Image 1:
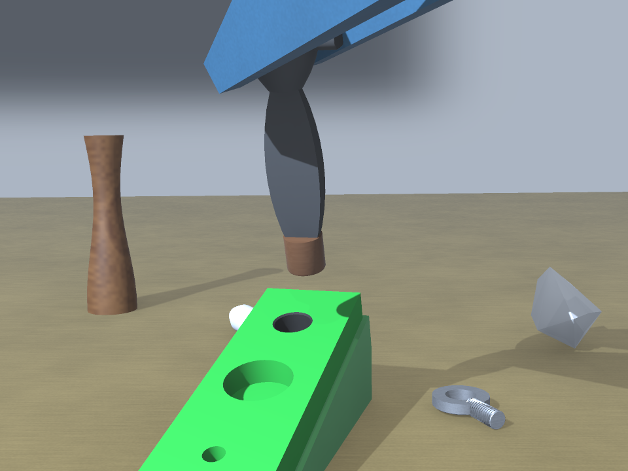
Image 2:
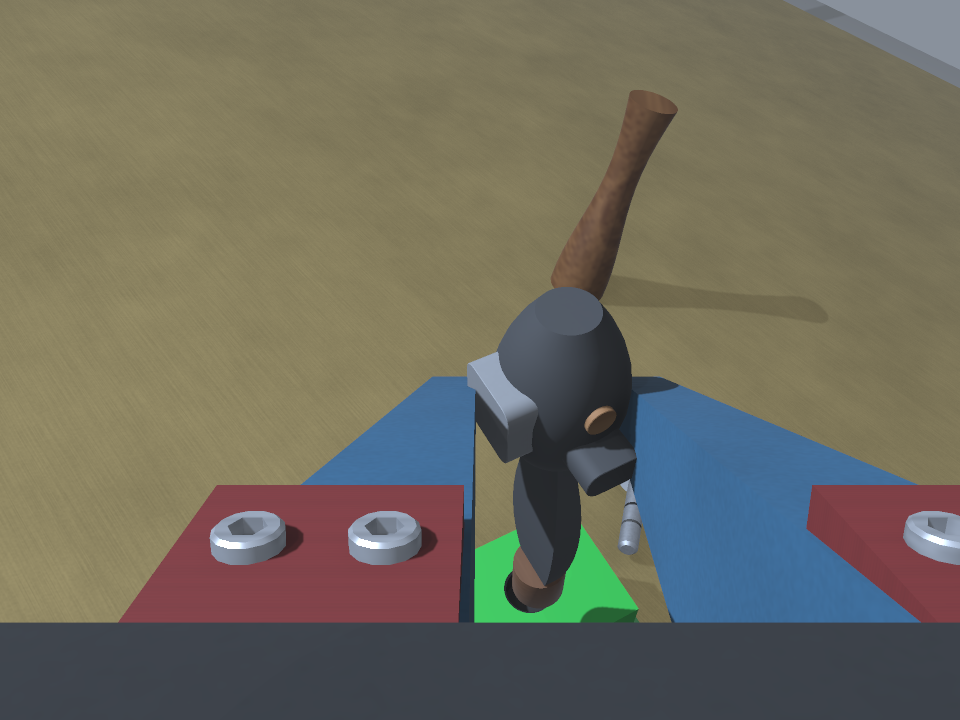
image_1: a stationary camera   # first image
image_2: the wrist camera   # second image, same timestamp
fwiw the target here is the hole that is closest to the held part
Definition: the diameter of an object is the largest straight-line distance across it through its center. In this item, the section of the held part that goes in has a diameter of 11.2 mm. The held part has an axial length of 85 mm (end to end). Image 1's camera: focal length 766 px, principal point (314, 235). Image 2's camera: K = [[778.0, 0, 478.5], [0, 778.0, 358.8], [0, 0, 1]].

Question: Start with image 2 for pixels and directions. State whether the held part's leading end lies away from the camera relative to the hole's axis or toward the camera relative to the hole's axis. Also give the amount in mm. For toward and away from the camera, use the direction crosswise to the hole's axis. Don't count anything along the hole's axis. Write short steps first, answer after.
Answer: Image 2: tip at (537, 584), hole at (529, 588)
Image 1: tip at (306, 267), hole at (292, 322)
Let g be the gap along the axis, d the offset away from image 2's camera, and s the offset to the right in image 2
s ≈ 1.8 mm
In image 2 it looks 1.0 mm out along the axis: 0.42 g + 0.91 d - 0.01 s = 1.0
In image 1 it looks 15.0 mm out along the axis: 0.87 g + 0.42 d + 0.26 s = 15.0
Solving: g = 20.8 mm, d = -8.5 mm
Final answer: toward, 8.5 mm

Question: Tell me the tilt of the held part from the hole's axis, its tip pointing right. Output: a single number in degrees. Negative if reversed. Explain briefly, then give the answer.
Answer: Tip at (537, 584)
50 mm back along its center line: (552, 456)
If it were straight, that would be at (553, 456)
The difference has a component of 1.5 px left
At about 5.92 px/mm, that's 1.5 / 5.92 = 0.3 mm
Its tail end leans asin(0.3 / 50) = 0° that way
Final answer: 0
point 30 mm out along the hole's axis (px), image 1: (281, 233)
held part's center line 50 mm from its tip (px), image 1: (286, 98)
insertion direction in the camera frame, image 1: [0.10, 0.91, 0.40]
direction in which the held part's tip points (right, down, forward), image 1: [0.10, 0.91, 0.40]
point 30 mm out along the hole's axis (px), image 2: (535, 528)
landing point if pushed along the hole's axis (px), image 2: (532, 622)
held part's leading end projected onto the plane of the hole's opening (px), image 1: (313, 329)
